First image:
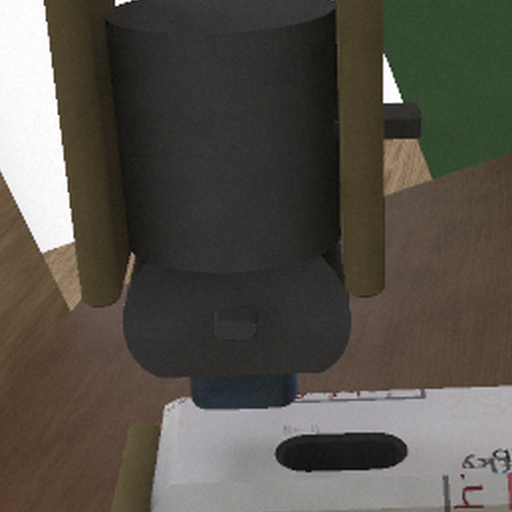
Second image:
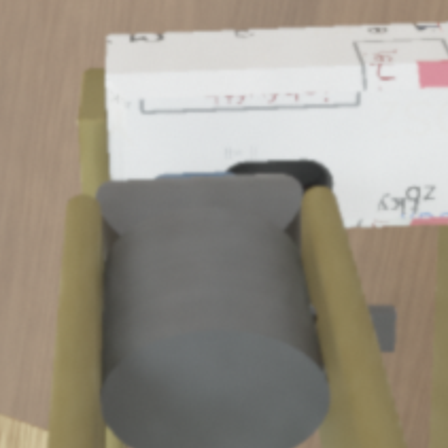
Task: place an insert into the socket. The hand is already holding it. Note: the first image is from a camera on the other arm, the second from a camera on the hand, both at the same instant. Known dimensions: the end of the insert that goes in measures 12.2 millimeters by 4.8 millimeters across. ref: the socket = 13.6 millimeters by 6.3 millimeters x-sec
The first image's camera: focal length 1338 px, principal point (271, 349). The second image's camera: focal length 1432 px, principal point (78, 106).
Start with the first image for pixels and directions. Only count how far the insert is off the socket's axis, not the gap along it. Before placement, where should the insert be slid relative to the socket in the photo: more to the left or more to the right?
It should be slid more to the right.
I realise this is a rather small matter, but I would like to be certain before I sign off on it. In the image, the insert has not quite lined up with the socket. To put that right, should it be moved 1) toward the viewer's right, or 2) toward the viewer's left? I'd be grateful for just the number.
1
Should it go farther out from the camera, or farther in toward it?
Farther in toward the camera, 3 mm.
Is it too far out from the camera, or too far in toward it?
Too far out from the camera, 3 mm.
